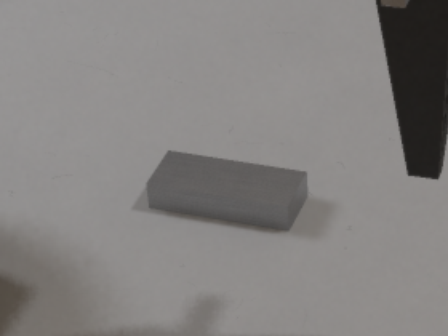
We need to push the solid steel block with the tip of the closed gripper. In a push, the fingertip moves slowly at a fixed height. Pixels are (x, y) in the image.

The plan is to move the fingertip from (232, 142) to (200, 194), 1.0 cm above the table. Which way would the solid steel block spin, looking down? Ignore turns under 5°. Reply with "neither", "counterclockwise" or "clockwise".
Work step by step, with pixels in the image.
In the image, it goes mostly down.
The center of mass is at (227, 190). Projected to the push's height, it's at (227, 185).
The push's line passes left of the center of mass.
Pushing down, left of the center of mass, turns it counterclockwise.
Answer: counterclockwise
